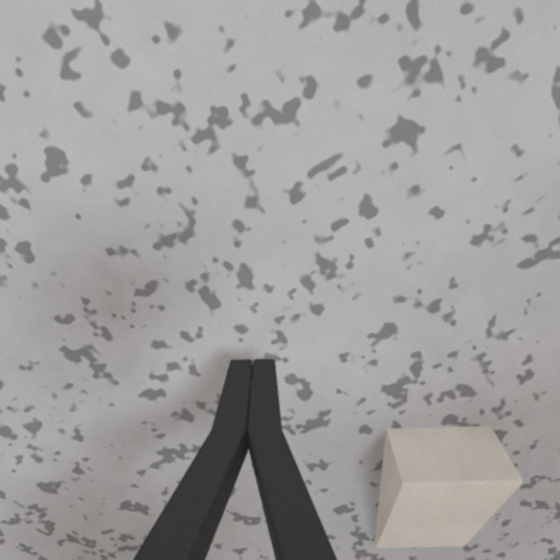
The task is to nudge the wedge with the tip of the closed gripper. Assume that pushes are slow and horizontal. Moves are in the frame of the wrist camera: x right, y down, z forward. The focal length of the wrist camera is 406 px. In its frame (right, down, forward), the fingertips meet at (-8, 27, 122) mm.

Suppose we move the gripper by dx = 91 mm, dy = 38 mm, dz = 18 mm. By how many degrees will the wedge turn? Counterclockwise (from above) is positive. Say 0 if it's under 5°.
-16

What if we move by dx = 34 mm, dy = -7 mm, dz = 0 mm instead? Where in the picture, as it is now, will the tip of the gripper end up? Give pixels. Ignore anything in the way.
(365, 349)

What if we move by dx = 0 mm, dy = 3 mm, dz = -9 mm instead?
(251, 390)

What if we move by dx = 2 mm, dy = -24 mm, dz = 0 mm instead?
(261, 290)

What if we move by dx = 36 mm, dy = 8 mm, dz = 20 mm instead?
(360, 380)
